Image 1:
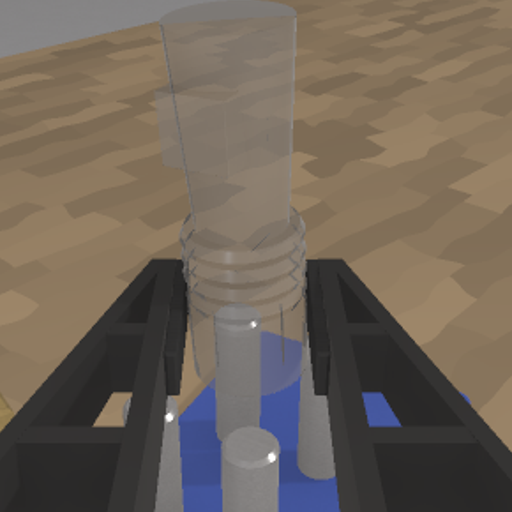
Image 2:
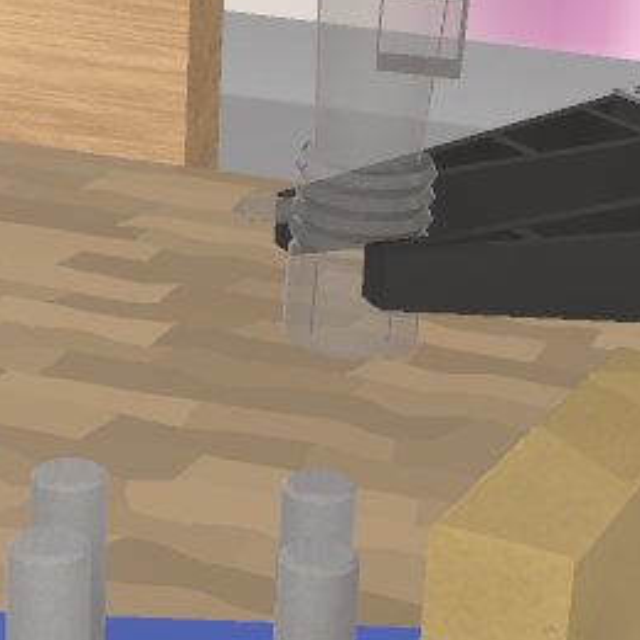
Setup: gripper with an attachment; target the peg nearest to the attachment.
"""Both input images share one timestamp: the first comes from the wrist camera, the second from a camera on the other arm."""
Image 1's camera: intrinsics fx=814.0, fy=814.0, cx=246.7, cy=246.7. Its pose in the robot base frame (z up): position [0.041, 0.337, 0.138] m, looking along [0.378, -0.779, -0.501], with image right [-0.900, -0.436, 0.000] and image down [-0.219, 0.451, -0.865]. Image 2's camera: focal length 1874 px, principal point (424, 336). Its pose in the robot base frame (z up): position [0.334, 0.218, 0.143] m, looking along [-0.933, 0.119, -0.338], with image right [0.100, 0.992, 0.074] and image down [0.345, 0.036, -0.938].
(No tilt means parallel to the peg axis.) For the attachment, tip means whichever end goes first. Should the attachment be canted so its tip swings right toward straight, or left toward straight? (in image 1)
Left
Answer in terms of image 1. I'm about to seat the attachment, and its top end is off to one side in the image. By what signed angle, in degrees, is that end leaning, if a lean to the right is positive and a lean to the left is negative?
-3°
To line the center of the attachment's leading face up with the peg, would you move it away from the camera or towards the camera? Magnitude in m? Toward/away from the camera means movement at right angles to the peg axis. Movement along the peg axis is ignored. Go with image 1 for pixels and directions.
Away, 0.0035 m
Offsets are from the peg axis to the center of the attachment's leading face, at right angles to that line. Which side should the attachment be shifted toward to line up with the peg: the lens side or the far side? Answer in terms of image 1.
the far side
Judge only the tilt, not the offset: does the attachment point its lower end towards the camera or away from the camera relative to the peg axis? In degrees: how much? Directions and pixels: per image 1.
0°
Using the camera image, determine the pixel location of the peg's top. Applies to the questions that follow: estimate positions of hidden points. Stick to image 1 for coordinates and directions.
(250, 443)
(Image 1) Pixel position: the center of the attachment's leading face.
(251, 360)
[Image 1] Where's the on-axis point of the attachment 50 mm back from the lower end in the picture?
(231, 70)
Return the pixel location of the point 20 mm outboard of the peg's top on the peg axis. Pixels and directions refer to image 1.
(250, 357)
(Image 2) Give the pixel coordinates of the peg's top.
(319, 481)
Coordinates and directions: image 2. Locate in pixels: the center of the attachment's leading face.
(349, 335)
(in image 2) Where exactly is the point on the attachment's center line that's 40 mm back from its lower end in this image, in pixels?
(376, 57)
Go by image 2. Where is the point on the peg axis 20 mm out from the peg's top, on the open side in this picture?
(327, 351)
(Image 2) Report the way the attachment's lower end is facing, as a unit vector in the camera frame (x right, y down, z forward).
[-0.11, 0.92, 0.38]
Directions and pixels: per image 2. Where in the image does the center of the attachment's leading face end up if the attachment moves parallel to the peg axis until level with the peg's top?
(340, 477)
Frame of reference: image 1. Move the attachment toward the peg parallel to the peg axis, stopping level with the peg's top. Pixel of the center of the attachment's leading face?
(250, 457)
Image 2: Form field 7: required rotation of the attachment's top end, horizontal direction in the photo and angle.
Left, 2°
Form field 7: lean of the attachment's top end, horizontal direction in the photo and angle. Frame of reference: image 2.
Right, 2°
